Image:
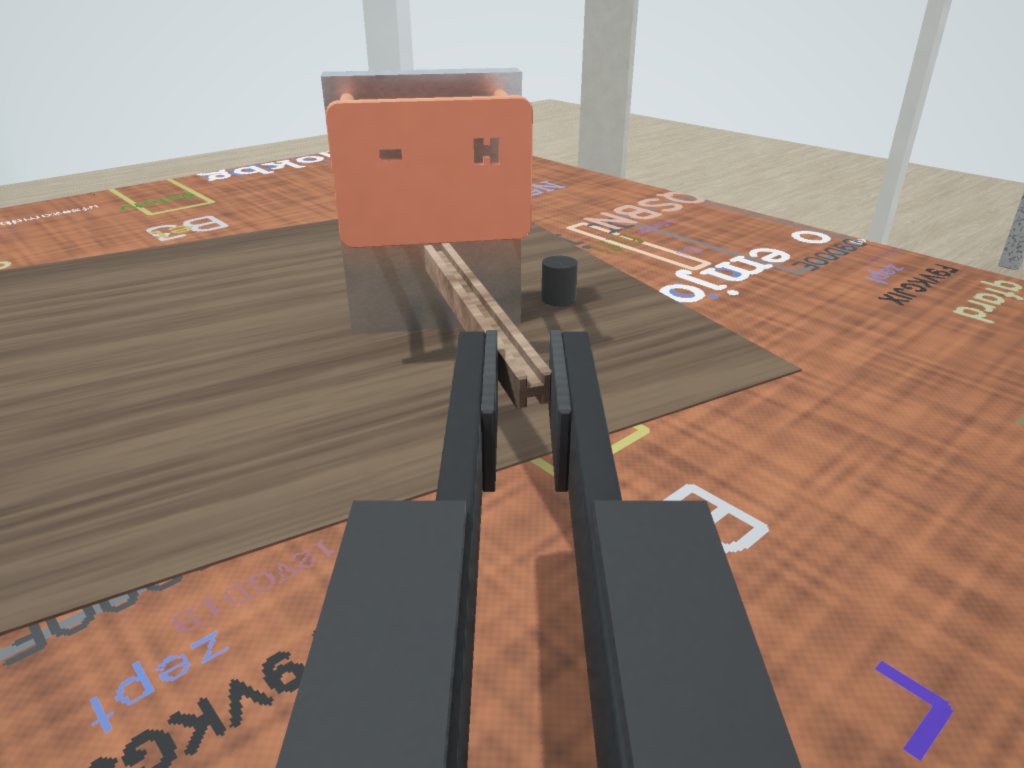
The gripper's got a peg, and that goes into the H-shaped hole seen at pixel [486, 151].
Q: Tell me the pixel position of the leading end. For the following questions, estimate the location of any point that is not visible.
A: (436, 255)
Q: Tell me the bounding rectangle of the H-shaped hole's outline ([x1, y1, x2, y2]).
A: [473, 137, 499, 165]
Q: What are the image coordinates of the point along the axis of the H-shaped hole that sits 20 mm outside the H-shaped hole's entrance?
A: (495, 166)
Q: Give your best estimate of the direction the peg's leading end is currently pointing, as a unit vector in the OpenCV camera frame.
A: [-0.32, -0.47, 0.82]
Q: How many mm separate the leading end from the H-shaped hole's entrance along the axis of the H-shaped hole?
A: Can't tell exactly when looking along the axis: roughly 13 to 39 mm. A look from the side would help.
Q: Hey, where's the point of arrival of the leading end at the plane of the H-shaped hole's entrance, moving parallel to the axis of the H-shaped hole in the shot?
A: (429, 220)
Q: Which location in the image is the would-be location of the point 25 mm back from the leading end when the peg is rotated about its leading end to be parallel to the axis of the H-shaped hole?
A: (443, 287)
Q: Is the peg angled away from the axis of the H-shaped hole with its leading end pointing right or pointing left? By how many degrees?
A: 9.3 degrees left
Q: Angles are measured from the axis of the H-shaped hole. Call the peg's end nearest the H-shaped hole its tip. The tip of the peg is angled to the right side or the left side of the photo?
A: It is angled to the left side.
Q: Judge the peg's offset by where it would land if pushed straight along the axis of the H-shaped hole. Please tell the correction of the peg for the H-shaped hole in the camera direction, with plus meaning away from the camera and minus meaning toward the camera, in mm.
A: -15 mm
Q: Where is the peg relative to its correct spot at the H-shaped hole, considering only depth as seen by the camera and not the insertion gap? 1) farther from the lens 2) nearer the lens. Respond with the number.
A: 1
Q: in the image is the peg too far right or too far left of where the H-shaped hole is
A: too far left
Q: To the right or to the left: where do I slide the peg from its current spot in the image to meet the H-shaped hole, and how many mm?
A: To the right, 26 mm
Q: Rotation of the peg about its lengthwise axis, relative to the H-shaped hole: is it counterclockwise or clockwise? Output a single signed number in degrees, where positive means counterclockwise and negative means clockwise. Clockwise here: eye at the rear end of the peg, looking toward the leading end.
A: 0.0
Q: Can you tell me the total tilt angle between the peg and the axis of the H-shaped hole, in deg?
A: 9.8
